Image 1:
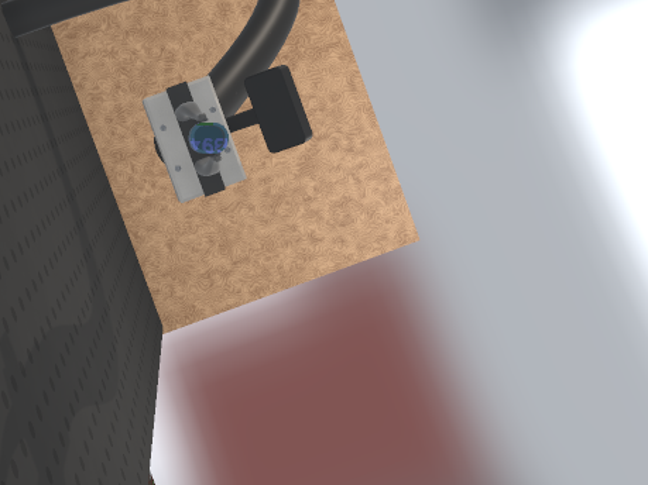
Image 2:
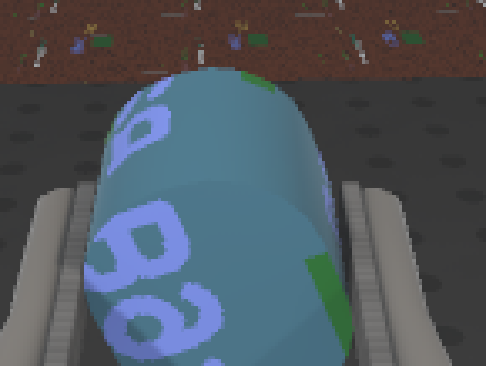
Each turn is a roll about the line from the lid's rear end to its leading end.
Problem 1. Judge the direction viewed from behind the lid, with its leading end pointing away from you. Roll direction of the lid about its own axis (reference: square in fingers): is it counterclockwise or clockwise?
Counterclockwise
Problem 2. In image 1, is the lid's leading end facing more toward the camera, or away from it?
Toward
